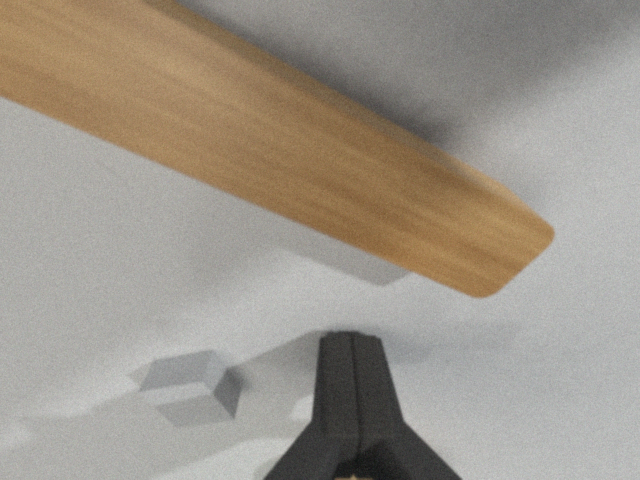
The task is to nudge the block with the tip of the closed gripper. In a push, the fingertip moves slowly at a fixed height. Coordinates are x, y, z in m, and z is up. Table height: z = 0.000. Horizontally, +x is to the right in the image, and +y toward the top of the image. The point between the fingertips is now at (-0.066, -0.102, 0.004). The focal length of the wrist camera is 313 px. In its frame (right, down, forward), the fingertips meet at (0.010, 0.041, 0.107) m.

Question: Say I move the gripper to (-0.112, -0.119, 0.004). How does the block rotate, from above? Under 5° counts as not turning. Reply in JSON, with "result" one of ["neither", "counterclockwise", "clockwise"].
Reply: {"result": "clockwise"}
